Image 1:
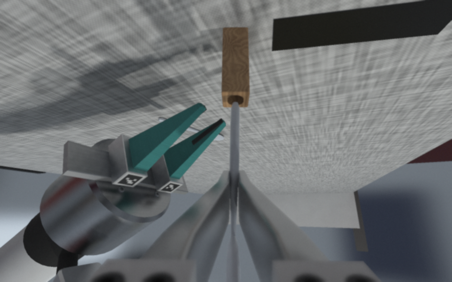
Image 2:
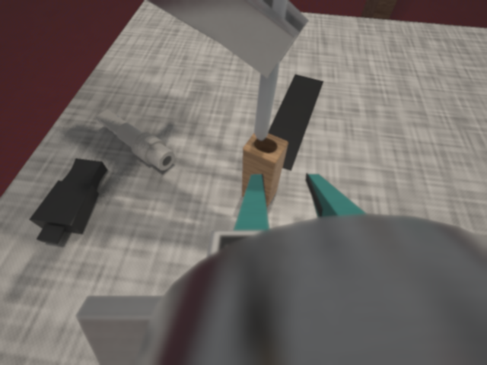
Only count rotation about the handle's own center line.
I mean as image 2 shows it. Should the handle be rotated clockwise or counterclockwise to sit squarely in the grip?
Counterclockwise

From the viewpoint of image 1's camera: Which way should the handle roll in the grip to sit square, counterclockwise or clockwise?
Counterclockwise

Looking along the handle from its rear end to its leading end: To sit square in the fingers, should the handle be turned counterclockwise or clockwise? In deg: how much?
10.3° counterclockwise

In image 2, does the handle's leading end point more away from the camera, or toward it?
Away
